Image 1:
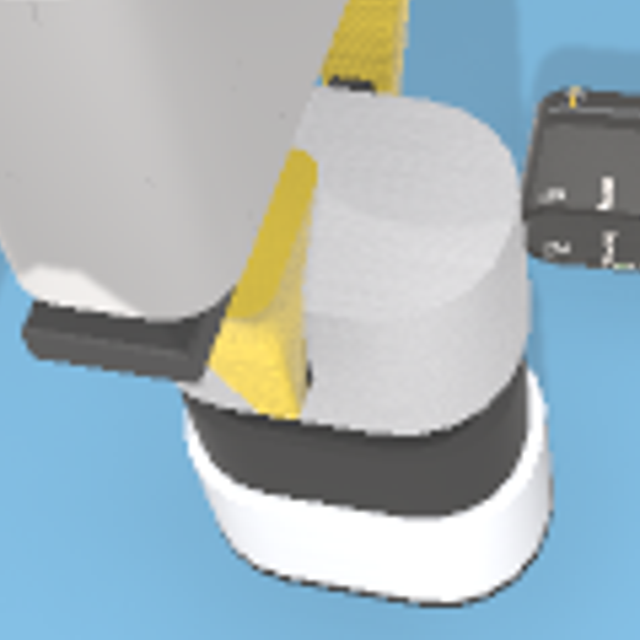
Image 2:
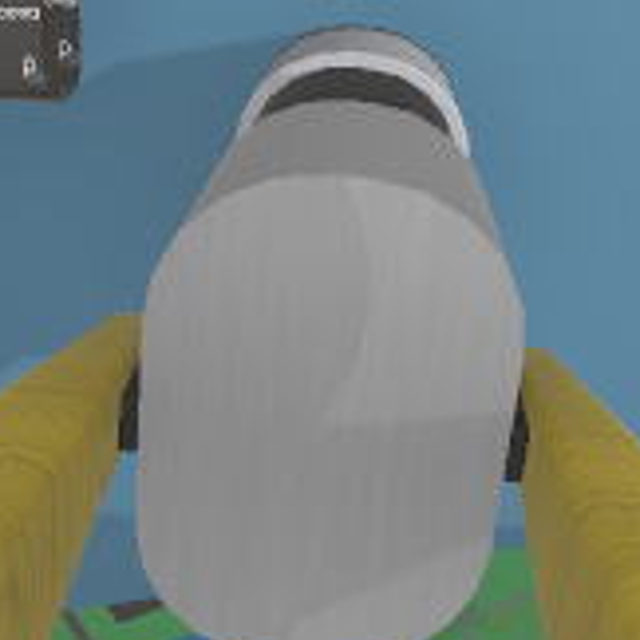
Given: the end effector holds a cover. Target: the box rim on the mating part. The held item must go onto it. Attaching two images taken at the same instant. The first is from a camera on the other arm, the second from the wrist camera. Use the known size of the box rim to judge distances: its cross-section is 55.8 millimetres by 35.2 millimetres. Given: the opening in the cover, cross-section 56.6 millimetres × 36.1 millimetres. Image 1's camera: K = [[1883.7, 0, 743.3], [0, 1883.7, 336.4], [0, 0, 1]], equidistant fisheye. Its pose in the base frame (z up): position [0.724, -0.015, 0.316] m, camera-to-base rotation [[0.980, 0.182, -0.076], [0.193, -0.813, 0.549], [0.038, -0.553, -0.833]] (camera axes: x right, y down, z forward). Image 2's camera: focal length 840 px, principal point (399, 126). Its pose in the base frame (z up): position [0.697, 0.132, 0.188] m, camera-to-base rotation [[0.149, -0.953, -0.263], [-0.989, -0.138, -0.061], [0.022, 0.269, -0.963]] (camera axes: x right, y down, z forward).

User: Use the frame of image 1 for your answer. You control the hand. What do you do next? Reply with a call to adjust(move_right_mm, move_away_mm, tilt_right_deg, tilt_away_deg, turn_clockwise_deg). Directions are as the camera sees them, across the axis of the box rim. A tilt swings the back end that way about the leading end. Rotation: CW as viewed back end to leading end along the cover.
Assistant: adjust(0.1, 0.3, 0, 0, 0)

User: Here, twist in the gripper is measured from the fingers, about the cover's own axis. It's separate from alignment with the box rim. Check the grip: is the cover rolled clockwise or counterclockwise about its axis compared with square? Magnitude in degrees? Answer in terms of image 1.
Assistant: 0°

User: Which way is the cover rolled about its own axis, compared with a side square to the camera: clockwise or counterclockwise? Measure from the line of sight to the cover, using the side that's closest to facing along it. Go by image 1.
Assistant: clockwise

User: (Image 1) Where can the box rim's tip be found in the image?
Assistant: (346, 353)

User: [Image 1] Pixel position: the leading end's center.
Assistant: (336, 314)

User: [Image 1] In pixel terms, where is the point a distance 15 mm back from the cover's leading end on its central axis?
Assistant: (322, 255)

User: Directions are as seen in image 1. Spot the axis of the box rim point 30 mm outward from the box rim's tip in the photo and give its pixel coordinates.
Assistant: (318, 239)

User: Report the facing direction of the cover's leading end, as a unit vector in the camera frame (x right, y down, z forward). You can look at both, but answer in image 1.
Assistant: [-0.04, 0.56, 0.83]

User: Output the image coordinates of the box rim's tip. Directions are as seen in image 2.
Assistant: (340, 271)

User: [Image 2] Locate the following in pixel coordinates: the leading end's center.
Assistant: (339, 307)

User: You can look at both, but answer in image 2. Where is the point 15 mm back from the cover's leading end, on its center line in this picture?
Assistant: (332, 365)

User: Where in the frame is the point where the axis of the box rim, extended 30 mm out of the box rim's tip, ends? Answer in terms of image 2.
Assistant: (329, 382)

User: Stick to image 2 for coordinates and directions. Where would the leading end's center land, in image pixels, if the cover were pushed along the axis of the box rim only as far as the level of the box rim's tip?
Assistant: (342, 271)

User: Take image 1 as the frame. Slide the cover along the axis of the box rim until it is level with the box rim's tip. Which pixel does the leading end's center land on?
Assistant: (346, 355)

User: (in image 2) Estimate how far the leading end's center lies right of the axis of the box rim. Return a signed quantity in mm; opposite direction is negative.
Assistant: 0.3
